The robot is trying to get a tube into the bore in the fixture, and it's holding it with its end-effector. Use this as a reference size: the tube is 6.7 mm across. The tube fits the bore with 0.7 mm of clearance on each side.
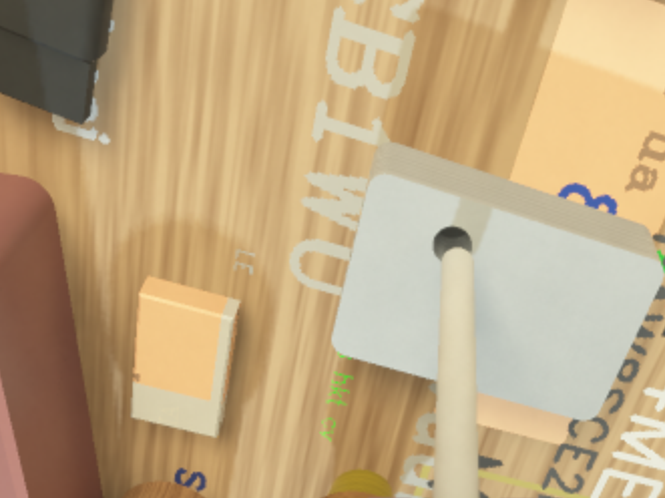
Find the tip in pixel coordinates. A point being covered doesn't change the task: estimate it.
(457, 263)
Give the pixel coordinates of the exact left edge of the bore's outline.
(432, 245)
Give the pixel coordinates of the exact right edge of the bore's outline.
(472, 246)
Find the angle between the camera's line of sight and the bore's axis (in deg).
23°
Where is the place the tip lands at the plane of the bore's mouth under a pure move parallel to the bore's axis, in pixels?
(457, 258)
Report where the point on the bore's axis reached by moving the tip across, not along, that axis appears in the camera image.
(452, 251)
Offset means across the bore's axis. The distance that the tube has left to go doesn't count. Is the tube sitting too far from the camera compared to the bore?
Yes
